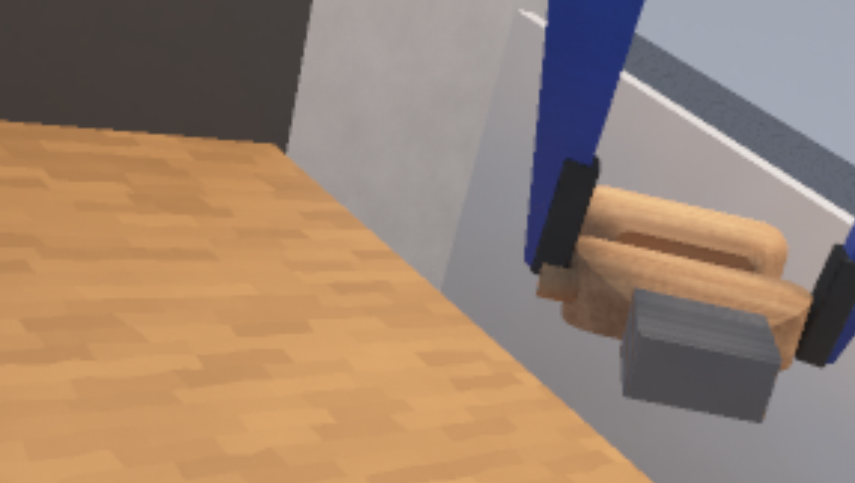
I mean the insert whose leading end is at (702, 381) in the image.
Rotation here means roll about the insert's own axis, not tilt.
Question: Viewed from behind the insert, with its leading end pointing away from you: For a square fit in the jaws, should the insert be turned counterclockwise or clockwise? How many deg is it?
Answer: counterclockwise, 7°
